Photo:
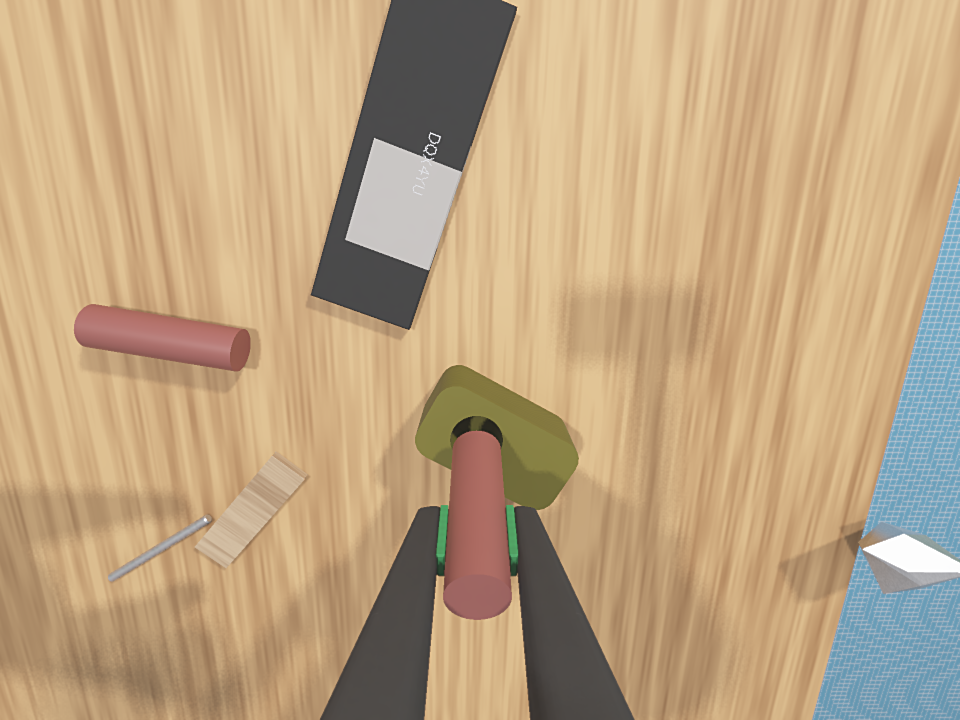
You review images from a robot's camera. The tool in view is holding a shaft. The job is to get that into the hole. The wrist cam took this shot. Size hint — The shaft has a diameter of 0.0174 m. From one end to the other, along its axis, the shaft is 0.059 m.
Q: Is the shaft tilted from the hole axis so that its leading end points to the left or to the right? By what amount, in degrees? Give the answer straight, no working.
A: 0°
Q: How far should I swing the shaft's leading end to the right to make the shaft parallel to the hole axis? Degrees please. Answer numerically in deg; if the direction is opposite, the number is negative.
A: 0
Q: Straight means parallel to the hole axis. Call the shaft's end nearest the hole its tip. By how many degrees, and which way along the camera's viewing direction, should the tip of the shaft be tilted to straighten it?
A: 12° away from the camera
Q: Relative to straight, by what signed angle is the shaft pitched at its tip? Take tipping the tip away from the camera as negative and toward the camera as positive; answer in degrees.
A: +12°
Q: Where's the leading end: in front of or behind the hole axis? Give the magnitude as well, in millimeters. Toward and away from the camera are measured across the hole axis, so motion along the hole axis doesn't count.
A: in front, 0.4 mm
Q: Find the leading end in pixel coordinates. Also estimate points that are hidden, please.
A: [476, 450]
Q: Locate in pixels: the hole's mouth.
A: [476, 440]
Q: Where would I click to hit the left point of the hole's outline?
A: [450, 440]
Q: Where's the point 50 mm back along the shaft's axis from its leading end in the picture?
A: [477, 568]
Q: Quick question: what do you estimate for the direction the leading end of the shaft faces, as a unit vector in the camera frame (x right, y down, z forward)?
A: [0.00, -0.46, 0.89]
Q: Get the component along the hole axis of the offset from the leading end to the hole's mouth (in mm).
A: 9.1 mm
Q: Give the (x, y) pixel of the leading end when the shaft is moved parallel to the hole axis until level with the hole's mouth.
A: [476, 439]
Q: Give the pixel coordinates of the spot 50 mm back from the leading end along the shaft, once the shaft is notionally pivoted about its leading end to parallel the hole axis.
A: [476, 537]
